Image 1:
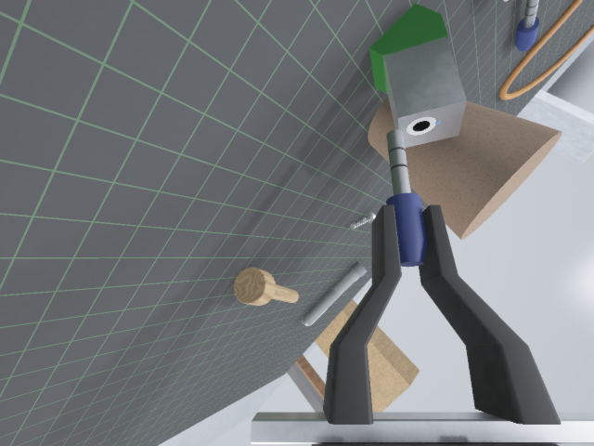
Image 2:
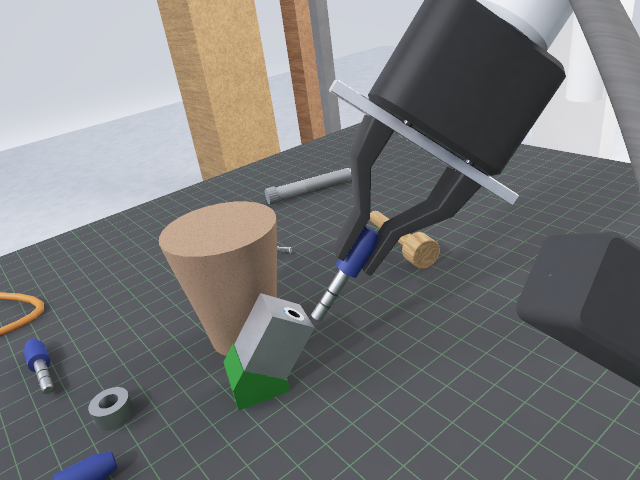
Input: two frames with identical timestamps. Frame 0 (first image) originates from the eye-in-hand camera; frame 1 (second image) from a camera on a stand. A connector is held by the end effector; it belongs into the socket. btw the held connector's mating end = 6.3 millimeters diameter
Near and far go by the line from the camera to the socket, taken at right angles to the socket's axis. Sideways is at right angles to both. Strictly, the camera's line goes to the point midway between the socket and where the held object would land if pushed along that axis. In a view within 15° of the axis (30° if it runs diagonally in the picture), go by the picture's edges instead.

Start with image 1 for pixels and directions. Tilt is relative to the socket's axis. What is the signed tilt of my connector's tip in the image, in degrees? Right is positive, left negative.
3.7°
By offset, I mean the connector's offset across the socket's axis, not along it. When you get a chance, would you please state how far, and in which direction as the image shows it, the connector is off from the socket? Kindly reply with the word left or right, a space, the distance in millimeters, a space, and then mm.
left 10.4 mm
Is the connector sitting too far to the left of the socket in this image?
Yes
